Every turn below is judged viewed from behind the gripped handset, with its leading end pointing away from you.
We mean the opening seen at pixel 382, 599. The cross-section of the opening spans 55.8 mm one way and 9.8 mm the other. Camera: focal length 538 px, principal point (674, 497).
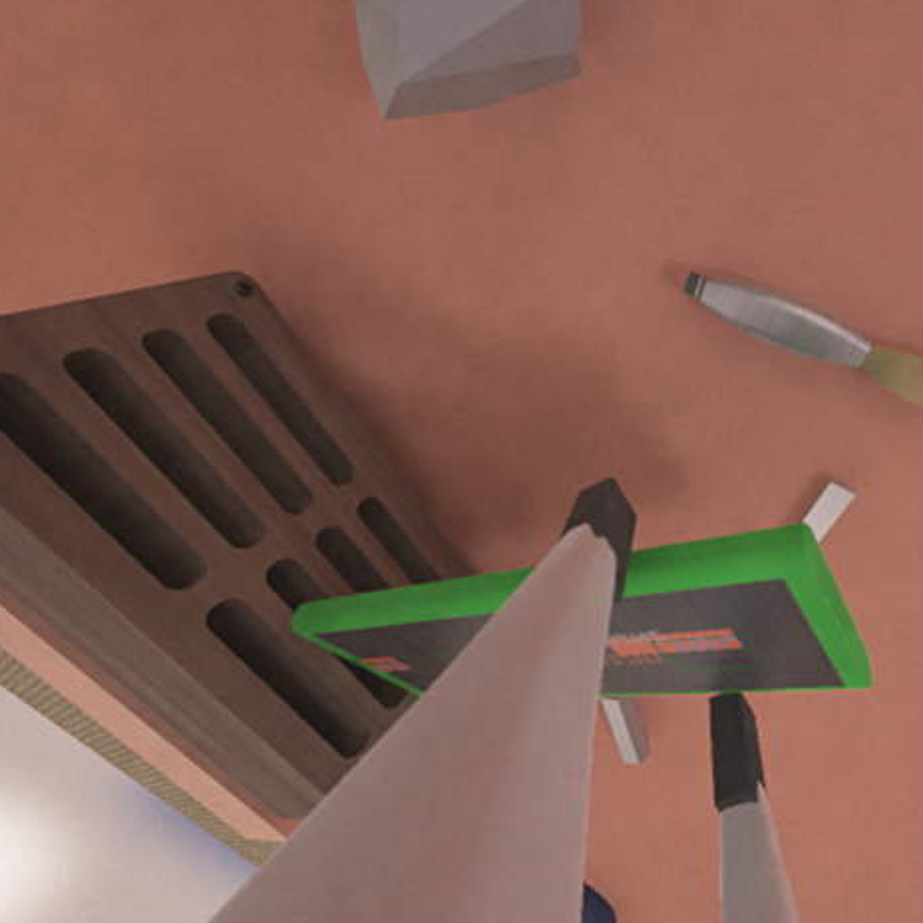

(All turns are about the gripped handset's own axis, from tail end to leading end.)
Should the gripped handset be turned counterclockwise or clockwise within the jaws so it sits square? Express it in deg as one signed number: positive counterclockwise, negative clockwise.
-19
